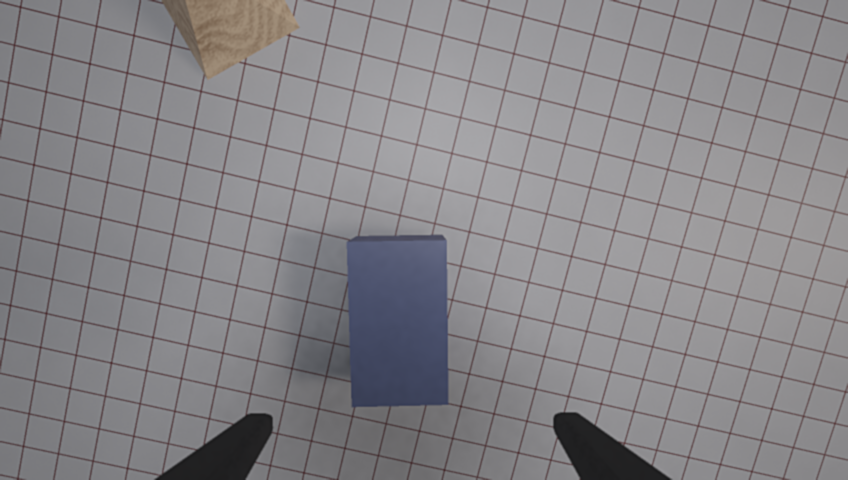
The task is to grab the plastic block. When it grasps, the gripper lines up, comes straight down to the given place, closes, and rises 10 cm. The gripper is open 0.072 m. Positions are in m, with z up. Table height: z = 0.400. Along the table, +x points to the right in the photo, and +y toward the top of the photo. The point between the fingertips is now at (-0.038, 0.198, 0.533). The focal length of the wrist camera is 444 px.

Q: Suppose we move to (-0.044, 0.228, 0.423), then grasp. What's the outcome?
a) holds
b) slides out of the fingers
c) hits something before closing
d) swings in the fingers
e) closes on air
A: a

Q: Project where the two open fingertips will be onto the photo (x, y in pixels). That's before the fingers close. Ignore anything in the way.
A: (330, 253) and (475, 254)

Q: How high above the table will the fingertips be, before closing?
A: 0.023 m

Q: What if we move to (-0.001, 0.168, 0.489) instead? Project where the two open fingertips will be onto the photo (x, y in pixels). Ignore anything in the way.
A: (417, 440) and (614, 439)

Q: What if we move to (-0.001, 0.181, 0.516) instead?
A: (418, 447) and (656, 446)
